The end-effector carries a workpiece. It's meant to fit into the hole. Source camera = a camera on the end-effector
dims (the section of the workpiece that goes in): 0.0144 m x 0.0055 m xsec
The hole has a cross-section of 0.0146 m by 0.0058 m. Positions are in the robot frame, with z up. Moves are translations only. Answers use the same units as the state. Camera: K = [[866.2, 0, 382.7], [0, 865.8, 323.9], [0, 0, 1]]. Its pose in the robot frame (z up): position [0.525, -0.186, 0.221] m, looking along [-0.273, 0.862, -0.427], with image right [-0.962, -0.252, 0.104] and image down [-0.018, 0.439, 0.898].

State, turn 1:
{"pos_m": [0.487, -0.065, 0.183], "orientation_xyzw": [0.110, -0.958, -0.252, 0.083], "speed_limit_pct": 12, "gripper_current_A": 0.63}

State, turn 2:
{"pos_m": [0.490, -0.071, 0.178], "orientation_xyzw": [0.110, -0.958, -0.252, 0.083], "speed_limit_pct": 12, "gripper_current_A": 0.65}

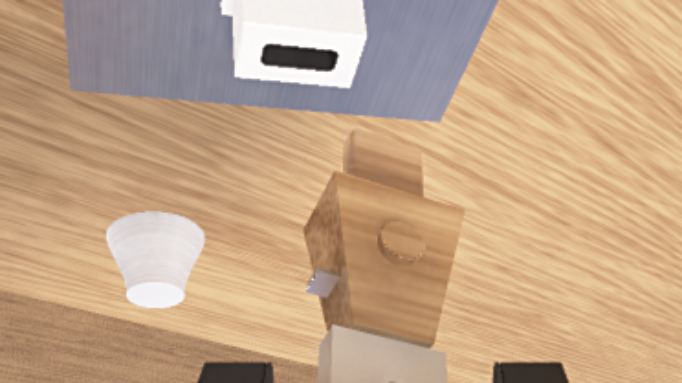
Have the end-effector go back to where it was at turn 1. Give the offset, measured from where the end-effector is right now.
[-0.003, 0.006, 0.005]

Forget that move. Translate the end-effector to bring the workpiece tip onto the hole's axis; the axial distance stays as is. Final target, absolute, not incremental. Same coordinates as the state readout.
[0.503, -0.067, 0.178]
